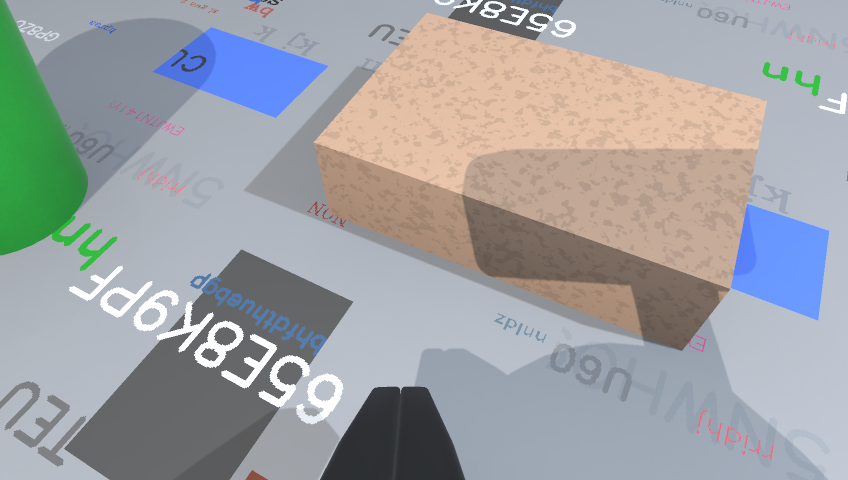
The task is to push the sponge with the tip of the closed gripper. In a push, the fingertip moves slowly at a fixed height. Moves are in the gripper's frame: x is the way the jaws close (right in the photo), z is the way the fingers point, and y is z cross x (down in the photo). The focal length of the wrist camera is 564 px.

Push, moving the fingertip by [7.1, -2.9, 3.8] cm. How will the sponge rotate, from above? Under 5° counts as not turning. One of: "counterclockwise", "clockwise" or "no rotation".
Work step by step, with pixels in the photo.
The push goes from [401, 402] to [696, 208].
In the photo, it goes mostly right.
The center of mass is at [538, 160]. Projected to the push's height, it's at [543, 133].
The push's line passes below the center of mass.
Pushing right, below the center of mass, turns it counterclockwise.
Answer: counterclockwise

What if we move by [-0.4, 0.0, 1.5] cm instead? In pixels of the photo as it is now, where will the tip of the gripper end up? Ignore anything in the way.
[387, 365]
